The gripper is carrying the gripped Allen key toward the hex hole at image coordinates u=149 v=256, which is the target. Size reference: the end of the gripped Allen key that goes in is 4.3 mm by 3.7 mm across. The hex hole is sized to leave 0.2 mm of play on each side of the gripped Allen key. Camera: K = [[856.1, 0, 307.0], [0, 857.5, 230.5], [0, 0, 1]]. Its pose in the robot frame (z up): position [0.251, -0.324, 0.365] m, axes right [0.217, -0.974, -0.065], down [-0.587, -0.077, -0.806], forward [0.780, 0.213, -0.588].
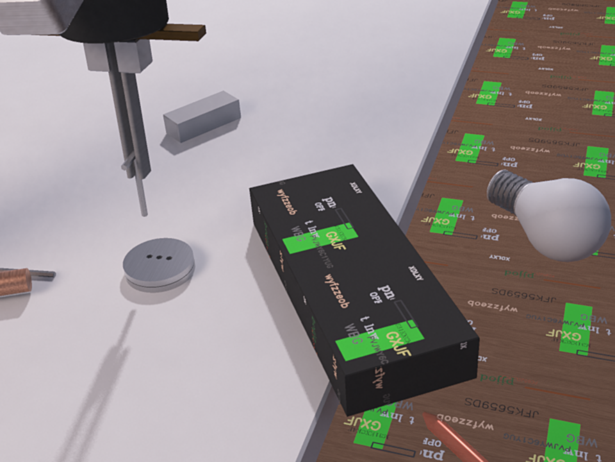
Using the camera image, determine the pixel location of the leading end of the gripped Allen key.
(144, 215)

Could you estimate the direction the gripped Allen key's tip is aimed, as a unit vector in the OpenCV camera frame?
[0.03, 0.81, 0.59]

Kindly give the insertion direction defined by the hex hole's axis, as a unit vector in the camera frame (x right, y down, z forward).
[0.06, 0.81, 0.59]

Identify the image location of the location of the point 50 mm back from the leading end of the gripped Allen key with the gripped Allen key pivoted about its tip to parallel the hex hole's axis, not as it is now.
(131, 151)

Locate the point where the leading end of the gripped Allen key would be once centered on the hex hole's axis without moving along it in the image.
(141, 220)

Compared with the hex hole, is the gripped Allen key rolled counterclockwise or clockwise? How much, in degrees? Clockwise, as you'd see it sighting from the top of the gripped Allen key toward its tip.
Can't tell exactly from this view: somewhere between 24° clockwise and 39° counterclockwise. A closer look or another angle would help.

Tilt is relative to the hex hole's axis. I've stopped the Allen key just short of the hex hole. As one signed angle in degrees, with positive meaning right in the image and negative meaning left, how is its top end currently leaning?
2°

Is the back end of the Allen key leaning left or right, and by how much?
Right, 2°

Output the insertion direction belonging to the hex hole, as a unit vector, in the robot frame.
[0.00, 0.00, -1.00]

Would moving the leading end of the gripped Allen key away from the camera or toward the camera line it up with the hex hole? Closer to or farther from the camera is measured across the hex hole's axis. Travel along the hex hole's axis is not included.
Toward

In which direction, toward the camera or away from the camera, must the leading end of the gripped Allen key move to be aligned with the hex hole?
Toward

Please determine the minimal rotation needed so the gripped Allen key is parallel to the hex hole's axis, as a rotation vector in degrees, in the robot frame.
[-2, 0, 0]
